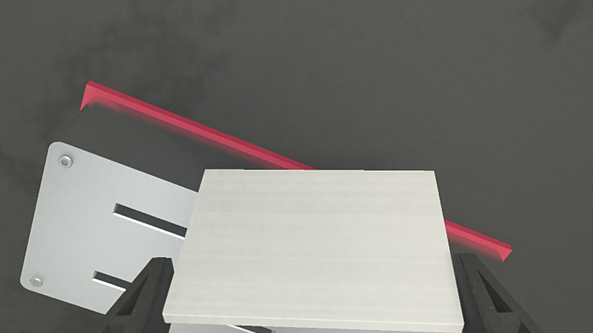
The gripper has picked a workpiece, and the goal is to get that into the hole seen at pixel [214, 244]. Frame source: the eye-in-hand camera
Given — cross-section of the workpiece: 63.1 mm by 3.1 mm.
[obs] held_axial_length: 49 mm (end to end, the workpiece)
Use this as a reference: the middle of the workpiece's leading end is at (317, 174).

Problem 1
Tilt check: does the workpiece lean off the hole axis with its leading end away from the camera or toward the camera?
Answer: toward

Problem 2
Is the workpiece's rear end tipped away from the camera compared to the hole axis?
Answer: yes

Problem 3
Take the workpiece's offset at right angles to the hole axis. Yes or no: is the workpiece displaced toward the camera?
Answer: Yes

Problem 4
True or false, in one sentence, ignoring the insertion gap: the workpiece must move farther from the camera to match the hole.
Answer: True, it must move farther from the camera.

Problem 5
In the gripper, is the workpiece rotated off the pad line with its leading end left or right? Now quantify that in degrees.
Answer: right, 3 degrees

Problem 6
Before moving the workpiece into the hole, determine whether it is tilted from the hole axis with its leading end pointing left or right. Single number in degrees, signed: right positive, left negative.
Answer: 0

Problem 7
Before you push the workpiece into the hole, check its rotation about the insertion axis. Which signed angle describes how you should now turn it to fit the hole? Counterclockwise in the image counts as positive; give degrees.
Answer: -26°

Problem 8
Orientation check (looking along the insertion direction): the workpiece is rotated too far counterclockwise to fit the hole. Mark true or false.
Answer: True

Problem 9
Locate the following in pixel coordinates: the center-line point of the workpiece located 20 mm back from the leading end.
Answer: (314, 225)

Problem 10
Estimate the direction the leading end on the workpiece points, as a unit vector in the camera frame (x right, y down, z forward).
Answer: [0.08, -0.64, 0.76]

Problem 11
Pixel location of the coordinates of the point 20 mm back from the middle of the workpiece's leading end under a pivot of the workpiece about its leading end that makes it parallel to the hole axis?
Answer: (317, 216)

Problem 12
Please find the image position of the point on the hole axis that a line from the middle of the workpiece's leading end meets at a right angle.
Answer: (212, 250)

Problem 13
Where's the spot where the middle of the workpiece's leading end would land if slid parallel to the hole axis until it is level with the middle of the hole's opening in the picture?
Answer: (317, 168)
